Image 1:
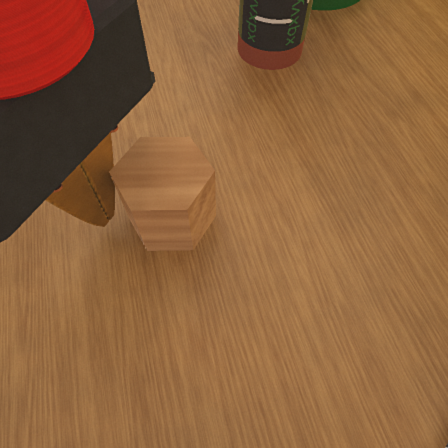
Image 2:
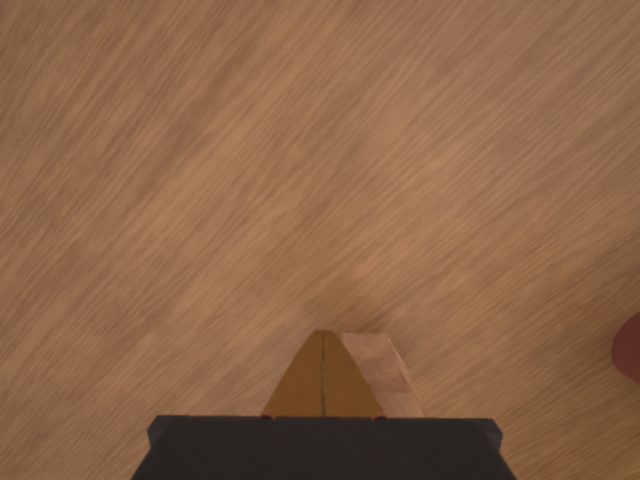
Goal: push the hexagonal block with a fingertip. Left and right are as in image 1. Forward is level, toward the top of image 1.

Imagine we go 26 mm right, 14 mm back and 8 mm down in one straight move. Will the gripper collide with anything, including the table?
Yes.
